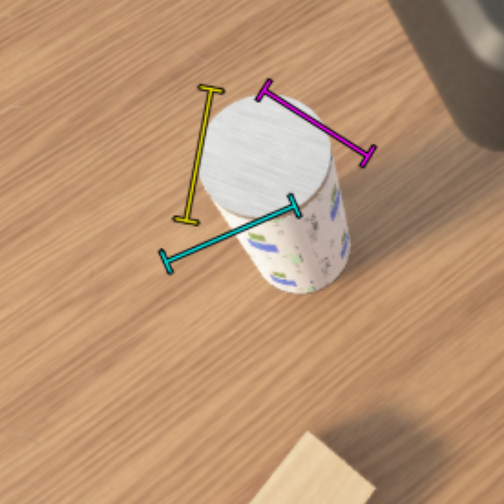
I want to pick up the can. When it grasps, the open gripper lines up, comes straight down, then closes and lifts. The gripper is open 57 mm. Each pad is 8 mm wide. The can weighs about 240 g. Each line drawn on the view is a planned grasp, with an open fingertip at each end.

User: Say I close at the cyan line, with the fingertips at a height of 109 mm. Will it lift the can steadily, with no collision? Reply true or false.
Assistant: false
